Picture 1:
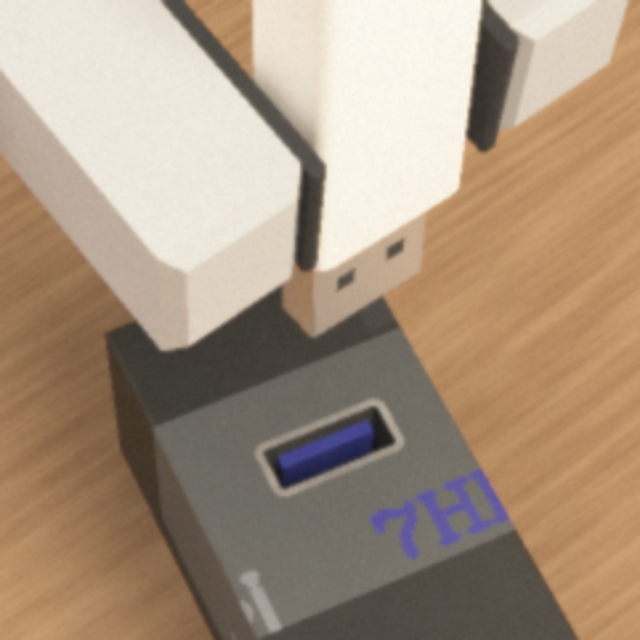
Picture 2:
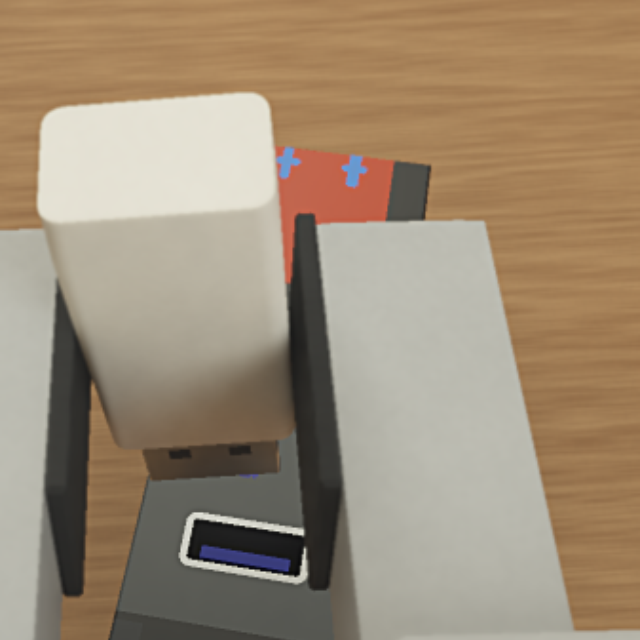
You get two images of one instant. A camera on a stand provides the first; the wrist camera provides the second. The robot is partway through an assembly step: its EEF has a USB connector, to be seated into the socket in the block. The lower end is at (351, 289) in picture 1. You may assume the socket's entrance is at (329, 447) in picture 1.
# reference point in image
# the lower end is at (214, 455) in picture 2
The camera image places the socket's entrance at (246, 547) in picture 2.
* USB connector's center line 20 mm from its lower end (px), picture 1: (360, 132)
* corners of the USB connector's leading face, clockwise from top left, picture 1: (280, 306), (389, 239), (421, 272), (312, 340)
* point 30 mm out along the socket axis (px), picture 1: (338, 275)
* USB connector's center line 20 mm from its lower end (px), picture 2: (194, 352)
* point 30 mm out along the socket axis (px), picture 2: (242, 406)
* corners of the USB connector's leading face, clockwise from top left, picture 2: (149, 437), (277, 428), (280, 473), (150, 482)
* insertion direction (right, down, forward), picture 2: [0.03, 0.60, 0.80]
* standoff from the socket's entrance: 23.6 mm
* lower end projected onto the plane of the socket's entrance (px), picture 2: (221, 560)
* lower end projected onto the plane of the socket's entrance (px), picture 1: (343, 422)

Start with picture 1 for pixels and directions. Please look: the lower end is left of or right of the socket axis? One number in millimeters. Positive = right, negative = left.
1.2

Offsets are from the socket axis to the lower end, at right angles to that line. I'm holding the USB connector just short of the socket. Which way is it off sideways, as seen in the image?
Right.

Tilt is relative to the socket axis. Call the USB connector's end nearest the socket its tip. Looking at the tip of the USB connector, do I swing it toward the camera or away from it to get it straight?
Away

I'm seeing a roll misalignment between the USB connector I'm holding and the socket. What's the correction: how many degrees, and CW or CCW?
12° CW

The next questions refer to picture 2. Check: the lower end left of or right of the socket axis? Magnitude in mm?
2.7 mm left

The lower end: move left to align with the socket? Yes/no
no
